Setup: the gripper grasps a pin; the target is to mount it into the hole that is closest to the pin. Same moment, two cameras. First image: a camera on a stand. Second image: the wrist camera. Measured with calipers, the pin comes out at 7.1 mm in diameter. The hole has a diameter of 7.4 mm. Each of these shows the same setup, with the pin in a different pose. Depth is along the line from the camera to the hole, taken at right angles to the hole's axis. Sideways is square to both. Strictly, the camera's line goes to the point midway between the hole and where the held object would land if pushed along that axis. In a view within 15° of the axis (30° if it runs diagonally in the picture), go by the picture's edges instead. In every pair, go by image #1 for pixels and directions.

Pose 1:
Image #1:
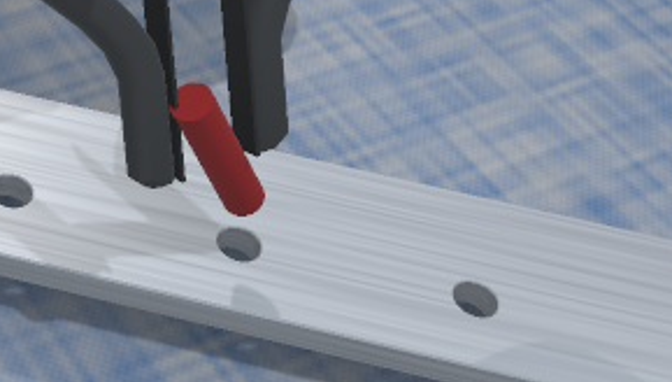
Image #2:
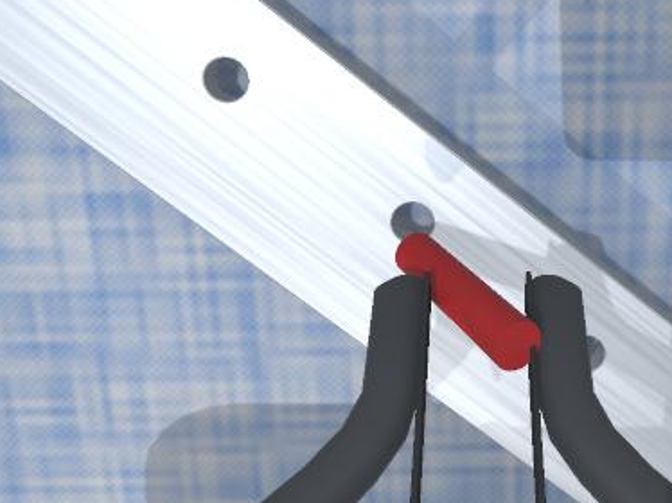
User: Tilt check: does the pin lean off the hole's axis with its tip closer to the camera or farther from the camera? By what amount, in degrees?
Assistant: farther, 20 degrees
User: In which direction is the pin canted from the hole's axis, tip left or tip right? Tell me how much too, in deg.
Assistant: right, 23 degrees

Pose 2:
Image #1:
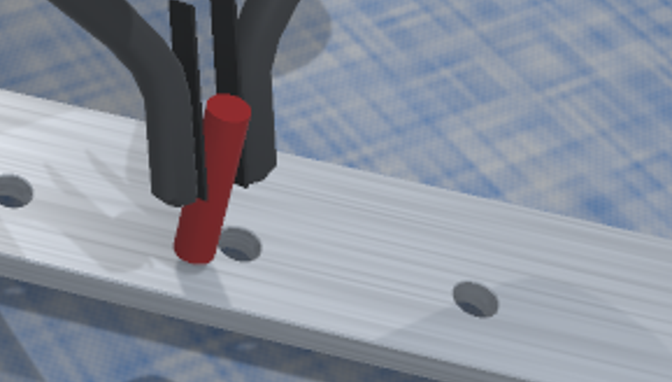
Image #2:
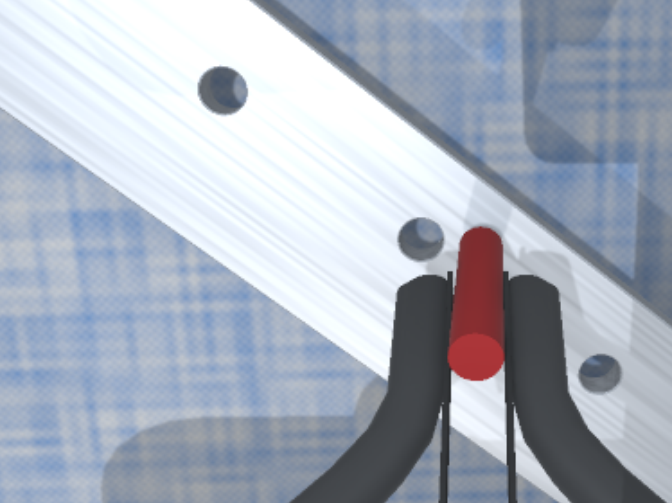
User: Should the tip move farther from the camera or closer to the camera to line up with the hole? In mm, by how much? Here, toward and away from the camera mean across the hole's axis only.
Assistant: farther, 7 mm
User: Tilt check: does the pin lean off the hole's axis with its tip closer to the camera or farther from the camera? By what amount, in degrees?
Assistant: closer, 7 degrees
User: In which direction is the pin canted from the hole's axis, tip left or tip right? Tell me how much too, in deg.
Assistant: right, 3 degrees

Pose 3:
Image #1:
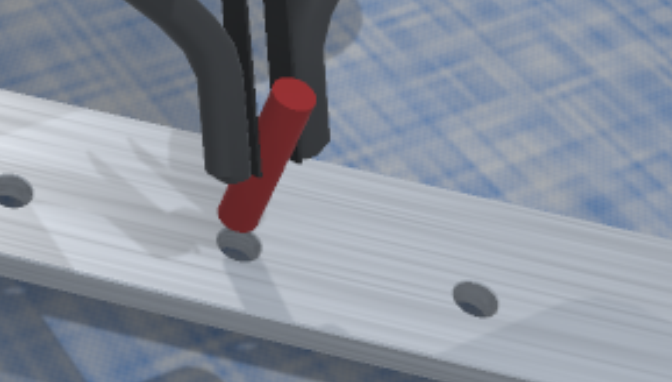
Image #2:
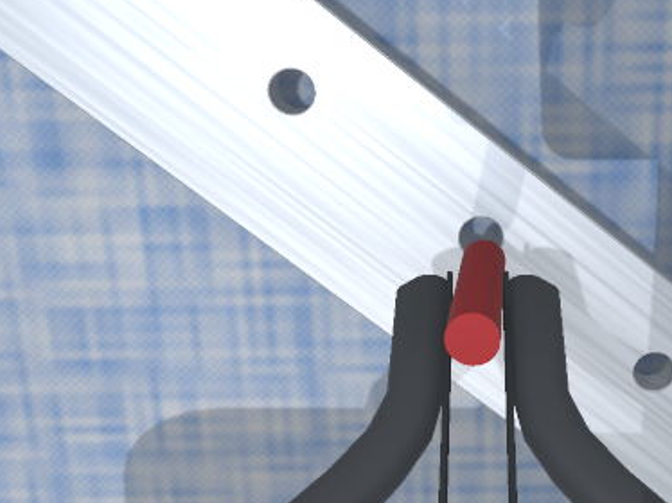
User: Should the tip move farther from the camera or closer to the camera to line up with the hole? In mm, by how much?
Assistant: closer, 1 mm
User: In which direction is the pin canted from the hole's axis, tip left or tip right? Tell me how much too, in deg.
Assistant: left, 4 degrees

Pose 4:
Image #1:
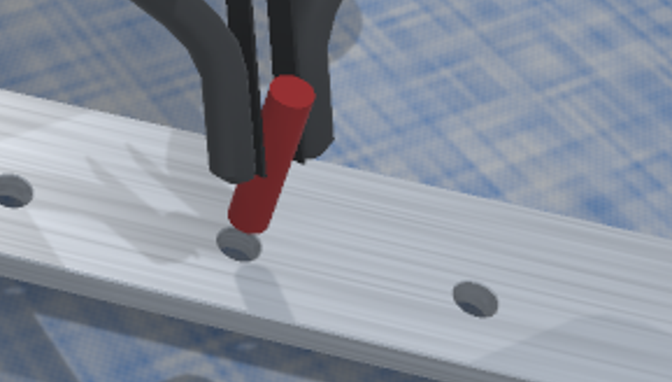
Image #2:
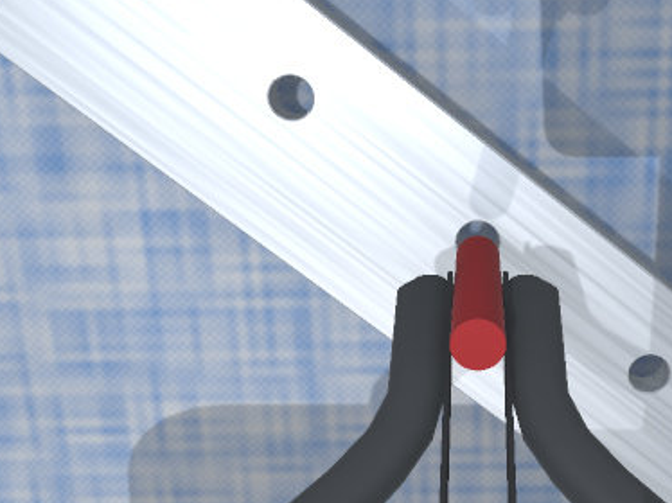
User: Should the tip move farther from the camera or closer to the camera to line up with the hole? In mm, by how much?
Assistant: 0 mm
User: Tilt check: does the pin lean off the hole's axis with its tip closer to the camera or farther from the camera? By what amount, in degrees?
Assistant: 0 degrees
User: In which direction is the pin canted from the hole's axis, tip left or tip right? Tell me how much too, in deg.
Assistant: 0 degrees
